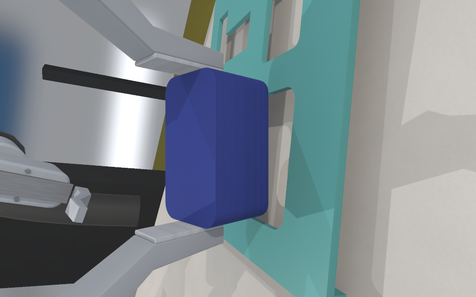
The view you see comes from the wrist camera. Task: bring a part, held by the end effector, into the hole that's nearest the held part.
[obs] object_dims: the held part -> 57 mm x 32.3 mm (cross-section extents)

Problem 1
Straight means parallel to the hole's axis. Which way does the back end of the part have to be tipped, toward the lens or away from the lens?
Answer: Away from the lens
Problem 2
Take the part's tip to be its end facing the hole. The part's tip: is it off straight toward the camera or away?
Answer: Away, by 21°.
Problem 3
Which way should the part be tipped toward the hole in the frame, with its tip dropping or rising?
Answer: dropping
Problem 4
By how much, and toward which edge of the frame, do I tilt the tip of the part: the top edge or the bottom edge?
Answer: 5° toward the bottom edge
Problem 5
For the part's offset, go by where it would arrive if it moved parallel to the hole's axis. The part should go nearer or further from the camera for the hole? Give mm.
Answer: Nearer, 6 mm.
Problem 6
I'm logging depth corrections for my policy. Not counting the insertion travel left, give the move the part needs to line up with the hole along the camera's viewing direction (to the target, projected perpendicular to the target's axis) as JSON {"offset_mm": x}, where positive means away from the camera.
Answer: {"offset_mm": -6}
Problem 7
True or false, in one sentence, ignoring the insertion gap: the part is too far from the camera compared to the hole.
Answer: True, it is too far from the camera.
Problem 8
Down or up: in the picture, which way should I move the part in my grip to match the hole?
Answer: down
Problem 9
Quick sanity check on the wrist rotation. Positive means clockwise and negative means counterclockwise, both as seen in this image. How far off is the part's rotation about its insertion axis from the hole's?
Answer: -2°
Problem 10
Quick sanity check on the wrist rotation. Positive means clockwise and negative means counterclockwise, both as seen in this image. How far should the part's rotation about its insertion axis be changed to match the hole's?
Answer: 2°
